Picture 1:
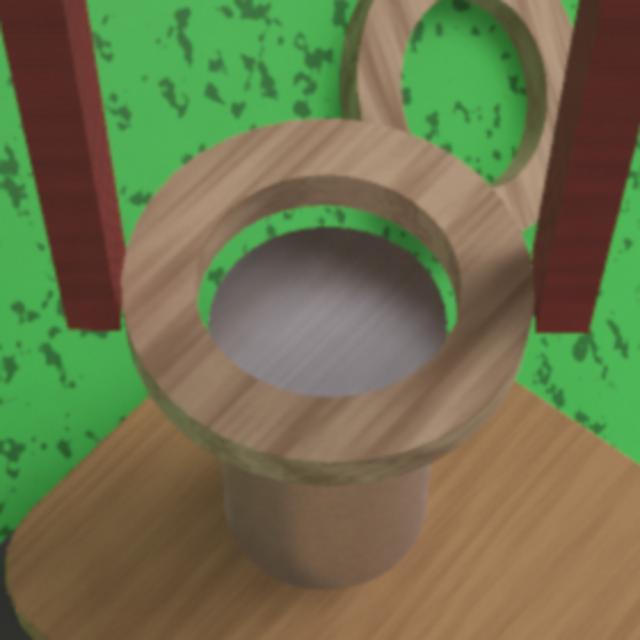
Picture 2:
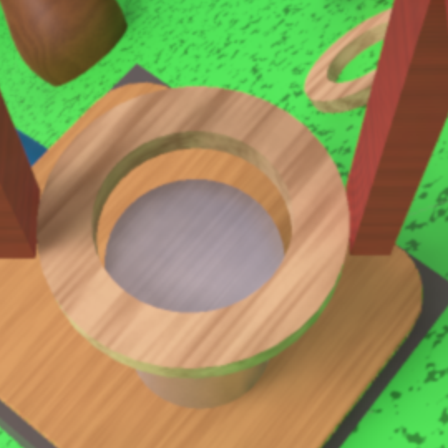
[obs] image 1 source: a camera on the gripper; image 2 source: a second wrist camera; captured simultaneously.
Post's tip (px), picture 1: (327, 322)
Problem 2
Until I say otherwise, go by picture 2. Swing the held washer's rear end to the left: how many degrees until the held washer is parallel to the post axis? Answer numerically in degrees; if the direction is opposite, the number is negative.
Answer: -2
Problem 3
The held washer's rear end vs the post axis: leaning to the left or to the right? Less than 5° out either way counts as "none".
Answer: none
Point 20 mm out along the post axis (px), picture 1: (329, 189)
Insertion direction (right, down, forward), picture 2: [0.00, 0.36, 0.93]
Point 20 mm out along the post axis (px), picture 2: (189, 195)
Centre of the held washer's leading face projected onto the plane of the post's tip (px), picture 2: (195, 246)
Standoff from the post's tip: 4 mm
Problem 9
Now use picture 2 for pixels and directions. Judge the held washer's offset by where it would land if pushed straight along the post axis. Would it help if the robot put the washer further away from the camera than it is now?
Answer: No
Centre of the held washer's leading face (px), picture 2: (194, 233)
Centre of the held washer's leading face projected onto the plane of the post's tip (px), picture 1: (326, 337)
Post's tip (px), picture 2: (194, 259)
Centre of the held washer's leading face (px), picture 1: (326, 311)
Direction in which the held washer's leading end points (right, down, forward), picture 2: [0.03, 0.38, 0.92]
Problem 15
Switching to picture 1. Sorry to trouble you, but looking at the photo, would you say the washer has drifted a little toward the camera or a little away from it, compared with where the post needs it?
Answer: toward
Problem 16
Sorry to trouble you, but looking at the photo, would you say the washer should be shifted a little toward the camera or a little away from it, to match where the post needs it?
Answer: away
